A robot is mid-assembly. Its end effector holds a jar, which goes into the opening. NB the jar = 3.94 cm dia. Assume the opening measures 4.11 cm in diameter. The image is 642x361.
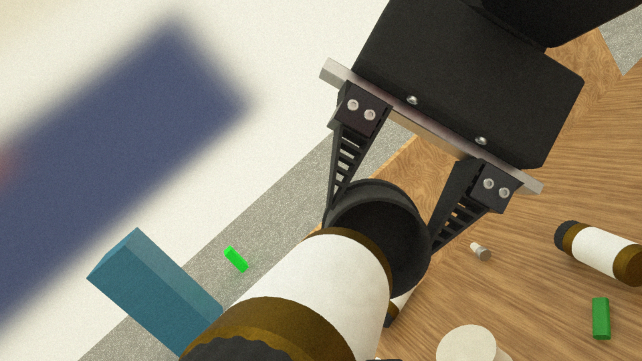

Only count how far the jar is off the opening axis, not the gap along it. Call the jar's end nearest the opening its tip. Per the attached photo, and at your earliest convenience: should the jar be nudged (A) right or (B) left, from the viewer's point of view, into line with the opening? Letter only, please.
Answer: A

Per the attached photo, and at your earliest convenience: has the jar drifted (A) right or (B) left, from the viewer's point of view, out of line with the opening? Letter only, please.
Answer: B

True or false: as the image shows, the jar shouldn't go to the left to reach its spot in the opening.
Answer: True

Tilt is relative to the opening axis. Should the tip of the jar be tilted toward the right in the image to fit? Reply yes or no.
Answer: no

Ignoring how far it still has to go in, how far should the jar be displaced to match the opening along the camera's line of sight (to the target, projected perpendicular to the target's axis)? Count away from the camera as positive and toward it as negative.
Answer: -4 mm

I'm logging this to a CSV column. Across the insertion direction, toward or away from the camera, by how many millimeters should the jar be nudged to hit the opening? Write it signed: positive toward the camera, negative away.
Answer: 4

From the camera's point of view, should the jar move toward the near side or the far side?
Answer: Toward the near side.

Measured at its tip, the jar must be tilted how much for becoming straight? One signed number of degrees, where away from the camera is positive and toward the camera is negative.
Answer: -2°

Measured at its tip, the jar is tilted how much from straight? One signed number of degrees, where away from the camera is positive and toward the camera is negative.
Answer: +2°

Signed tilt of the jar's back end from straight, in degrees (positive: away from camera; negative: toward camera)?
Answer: -2°
